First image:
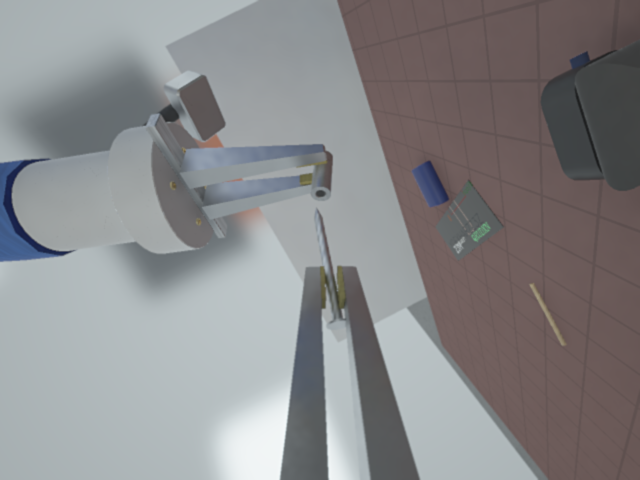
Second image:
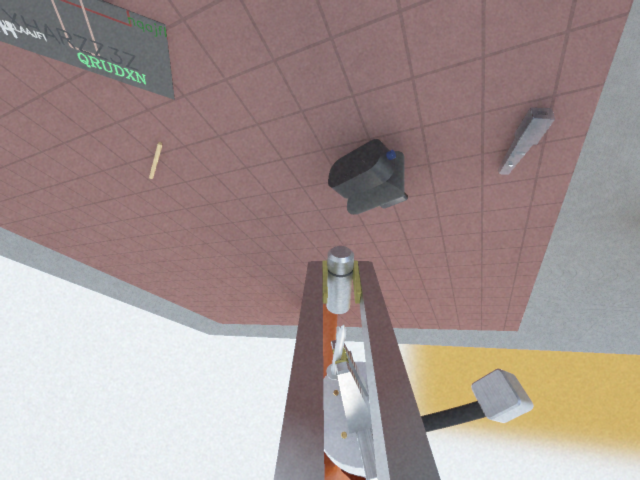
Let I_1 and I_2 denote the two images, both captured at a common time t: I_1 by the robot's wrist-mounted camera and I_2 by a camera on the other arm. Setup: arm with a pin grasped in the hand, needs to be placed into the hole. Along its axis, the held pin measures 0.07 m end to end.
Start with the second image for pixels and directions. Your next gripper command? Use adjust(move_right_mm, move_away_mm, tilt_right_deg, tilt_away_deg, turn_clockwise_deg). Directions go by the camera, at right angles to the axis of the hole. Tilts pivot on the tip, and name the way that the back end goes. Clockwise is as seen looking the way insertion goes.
adjust(-3.5, 0.9, 3, -12, 0)
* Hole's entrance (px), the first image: [320, 194]
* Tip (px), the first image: [316, 208]
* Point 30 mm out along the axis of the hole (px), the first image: [317, 233]
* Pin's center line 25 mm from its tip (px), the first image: [323, 243]
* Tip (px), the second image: [343, 324]
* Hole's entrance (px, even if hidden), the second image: [338, 305]
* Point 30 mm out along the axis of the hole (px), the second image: [336, 341]
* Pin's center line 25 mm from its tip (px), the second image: [339, 344]
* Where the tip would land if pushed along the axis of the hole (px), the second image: [344, 306]
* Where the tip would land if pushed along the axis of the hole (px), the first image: [317, 190]
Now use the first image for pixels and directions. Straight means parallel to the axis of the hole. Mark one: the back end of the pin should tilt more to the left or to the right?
left
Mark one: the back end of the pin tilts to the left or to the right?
right
